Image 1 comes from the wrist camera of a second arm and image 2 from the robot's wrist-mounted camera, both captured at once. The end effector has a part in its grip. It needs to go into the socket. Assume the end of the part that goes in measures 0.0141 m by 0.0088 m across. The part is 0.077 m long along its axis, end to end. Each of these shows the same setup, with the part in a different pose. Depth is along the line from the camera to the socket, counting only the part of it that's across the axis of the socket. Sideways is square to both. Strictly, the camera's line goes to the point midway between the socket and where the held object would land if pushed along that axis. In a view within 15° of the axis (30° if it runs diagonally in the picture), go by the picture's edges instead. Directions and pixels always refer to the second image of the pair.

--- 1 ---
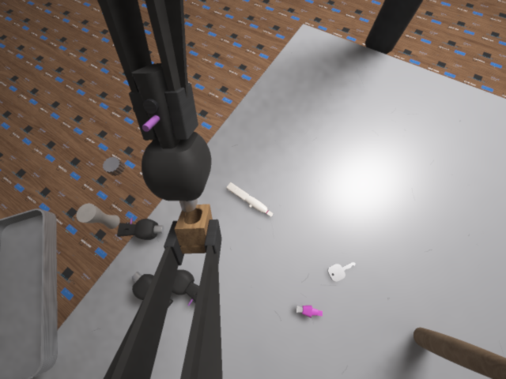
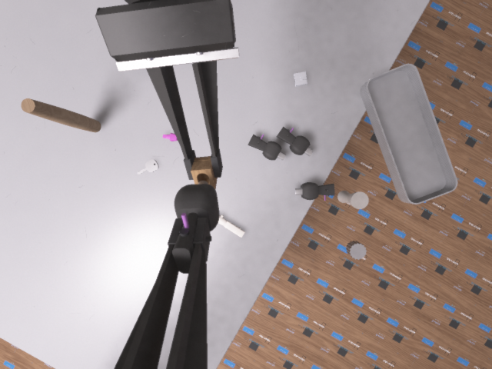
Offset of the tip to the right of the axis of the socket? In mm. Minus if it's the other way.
+2

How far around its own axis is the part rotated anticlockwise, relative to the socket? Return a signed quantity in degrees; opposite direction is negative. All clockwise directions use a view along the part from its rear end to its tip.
-3

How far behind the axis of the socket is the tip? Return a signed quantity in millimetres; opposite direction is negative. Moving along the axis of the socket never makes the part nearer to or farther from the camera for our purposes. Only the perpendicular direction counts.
+1

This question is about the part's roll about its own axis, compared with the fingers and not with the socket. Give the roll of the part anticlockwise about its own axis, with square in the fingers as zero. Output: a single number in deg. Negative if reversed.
0
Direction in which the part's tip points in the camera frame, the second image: [0.00, -0.57, 0.82]

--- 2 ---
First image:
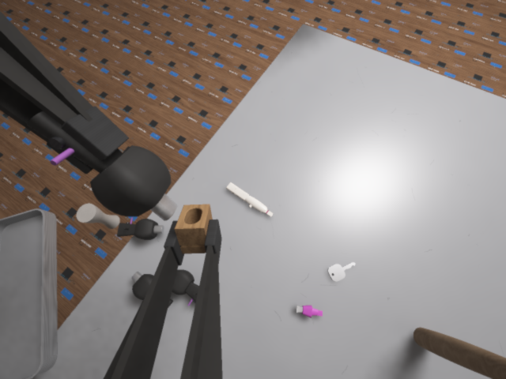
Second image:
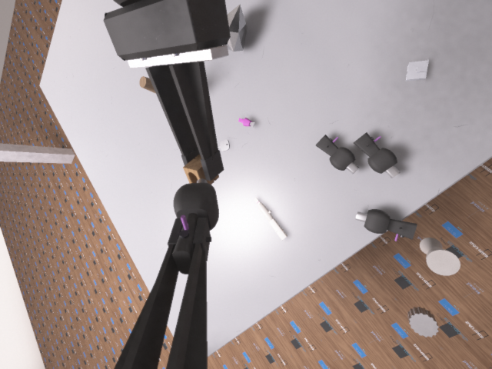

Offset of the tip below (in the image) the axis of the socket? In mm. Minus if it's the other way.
+9

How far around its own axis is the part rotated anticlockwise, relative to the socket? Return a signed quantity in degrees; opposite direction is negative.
-7

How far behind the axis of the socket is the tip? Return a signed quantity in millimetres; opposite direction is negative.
-10

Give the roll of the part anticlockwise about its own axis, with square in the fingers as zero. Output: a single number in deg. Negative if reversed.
+1
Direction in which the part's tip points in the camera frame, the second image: [-0.01, -0.61, 0.79]

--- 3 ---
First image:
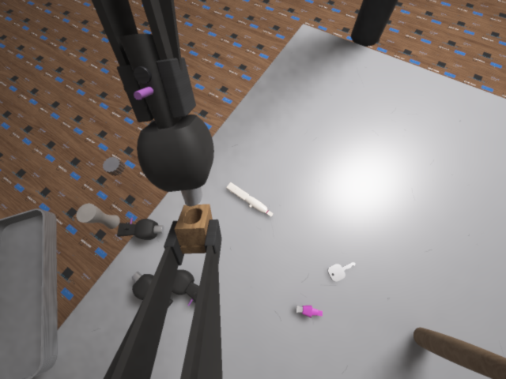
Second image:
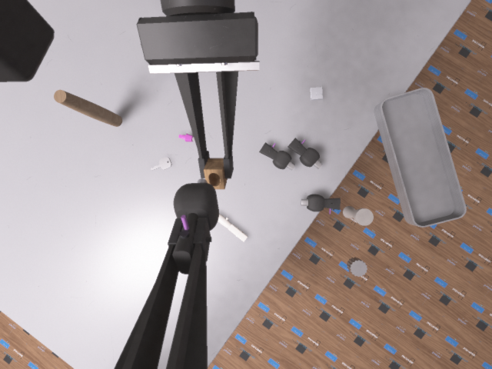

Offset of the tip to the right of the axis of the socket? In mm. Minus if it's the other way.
-8

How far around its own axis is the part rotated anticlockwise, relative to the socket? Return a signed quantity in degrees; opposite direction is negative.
0

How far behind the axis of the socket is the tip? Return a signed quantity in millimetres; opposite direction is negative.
-5

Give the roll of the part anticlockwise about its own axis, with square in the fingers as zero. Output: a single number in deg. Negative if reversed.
0
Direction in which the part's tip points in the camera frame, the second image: [-0.01, -0.61, 0.79]

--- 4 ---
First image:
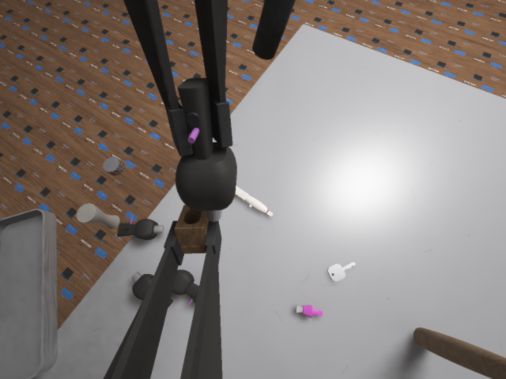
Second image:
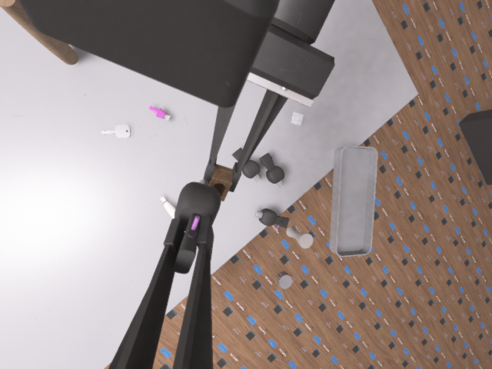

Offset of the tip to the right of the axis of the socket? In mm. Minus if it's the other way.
-14

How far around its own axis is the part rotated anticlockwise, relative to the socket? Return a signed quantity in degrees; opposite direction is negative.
0

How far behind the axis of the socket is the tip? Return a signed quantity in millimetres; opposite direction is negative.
-3

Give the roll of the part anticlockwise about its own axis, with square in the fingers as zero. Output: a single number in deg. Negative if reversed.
-24
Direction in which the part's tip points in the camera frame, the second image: [-0.01, -0.59, 0.81]

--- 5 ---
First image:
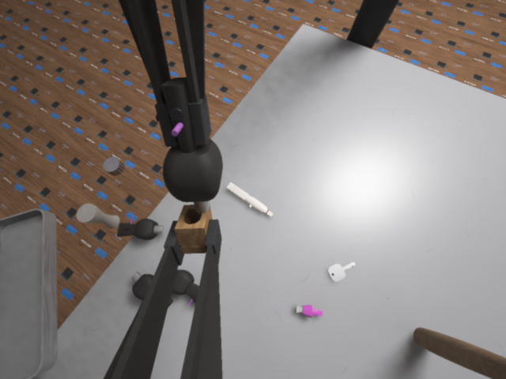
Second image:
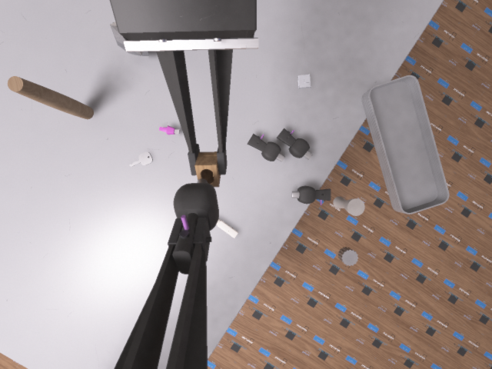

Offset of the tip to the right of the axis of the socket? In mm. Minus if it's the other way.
-2

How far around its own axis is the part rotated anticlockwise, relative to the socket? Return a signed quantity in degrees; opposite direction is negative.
+1

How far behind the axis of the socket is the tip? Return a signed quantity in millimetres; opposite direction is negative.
+9

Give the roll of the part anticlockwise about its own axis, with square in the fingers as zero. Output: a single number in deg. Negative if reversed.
0
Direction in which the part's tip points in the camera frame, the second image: [-0.01, -0.61, 0.79]
